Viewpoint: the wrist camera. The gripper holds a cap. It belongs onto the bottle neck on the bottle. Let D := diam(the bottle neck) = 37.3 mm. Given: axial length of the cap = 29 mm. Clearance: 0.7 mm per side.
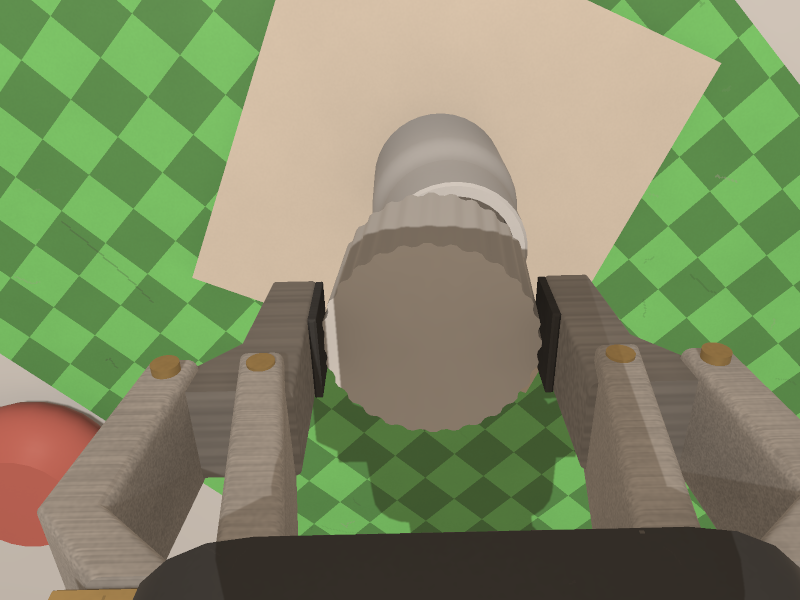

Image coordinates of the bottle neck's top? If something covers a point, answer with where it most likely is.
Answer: (453, 254)

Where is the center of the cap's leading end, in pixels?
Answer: (433, 281)

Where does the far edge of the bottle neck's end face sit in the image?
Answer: (462, 316)

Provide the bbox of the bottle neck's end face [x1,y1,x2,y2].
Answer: [381, 185, 524, 317]

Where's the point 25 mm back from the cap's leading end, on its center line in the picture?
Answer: (430, 335)

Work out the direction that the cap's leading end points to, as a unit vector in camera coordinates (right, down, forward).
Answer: [0.07, -0.46, 0.88]

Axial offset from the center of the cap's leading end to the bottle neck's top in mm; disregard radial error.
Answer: 12.6 mm

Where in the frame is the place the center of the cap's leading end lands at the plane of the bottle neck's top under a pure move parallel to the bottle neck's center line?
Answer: (431, 259)

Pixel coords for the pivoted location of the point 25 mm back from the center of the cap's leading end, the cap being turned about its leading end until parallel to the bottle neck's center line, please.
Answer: (440, 334)

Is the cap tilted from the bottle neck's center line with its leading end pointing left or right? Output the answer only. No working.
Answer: Right

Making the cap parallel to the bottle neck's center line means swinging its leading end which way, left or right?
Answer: Left

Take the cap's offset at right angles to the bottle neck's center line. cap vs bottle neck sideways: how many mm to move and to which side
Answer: 5.7 mm, right

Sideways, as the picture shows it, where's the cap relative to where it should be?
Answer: Too far left

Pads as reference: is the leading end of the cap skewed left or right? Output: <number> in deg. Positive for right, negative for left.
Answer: 4

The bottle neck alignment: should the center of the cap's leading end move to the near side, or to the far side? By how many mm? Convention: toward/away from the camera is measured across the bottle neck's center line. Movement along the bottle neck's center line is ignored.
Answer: Near side, 0.3 mm
